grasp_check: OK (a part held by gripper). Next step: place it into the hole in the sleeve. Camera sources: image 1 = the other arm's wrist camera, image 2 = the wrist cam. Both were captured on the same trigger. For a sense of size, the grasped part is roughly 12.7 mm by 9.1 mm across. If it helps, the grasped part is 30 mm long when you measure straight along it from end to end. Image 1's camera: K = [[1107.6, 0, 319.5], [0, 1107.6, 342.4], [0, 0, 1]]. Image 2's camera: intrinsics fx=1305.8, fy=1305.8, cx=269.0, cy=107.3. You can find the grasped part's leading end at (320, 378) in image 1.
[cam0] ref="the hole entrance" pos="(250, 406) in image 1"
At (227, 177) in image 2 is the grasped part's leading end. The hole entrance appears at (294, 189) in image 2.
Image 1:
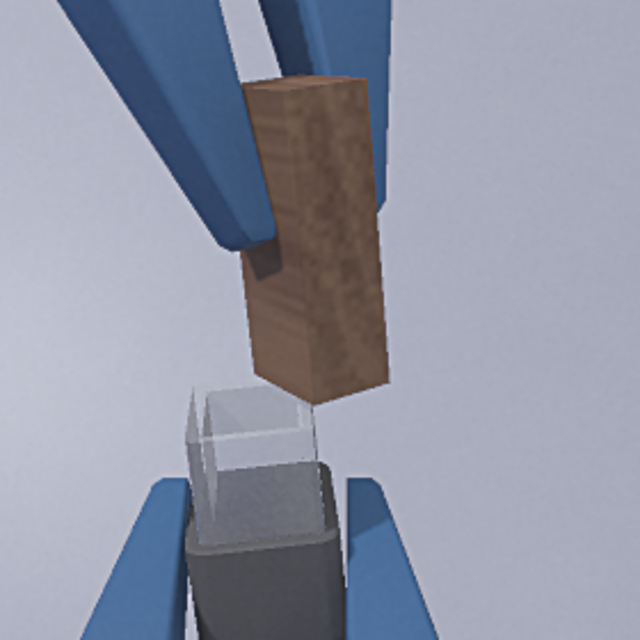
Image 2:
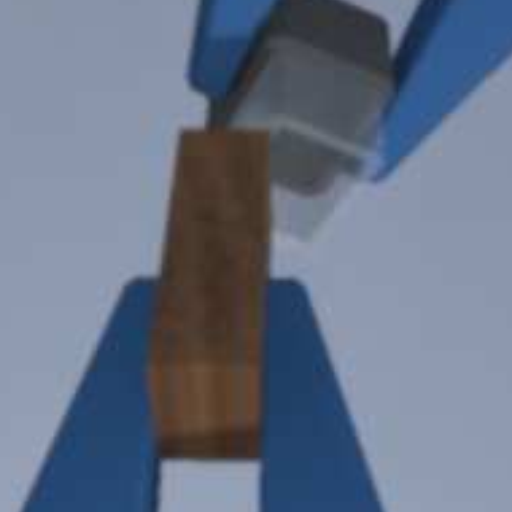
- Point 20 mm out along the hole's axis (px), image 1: (227, 219)
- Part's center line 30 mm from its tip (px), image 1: (292, 87)
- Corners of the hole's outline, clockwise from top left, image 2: (281, 128), (365, 162), (306, 245), (225, 214)
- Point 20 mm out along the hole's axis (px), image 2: (290, 331)
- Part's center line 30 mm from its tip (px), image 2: (206, 409)
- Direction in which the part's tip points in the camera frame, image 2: [0.03, -0.61, 0.79]
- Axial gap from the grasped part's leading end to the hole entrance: 2.3 mm
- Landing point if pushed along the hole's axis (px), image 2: (228, 162)
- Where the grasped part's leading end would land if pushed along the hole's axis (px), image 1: (322, 398)

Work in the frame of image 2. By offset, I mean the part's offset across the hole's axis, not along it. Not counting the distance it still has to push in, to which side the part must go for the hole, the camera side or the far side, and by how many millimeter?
To the far side, 3.1 mm.

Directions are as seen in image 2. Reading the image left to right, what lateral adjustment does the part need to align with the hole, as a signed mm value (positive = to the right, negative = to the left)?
+7.0 mm

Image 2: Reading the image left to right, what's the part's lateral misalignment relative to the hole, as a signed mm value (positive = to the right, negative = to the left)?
-7.0 mm

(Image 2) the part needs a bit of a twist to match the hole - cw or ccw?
cw

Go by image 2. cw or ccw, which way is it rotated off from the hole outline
ccw

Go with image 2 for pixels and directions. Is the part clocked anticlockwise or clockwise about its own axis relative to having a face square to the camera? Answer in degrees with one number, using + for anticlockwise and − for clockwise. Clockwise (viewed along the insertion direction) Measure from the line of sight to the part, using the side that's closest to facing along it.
6

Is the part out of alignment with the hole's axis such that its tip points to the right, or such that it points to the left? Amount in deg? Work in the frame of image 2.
0°

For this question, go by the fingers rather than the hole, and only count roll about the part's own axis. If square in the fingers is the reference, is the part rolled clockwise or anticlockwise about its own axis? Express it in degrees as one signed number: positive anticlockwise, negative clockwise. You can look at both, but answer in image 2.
0
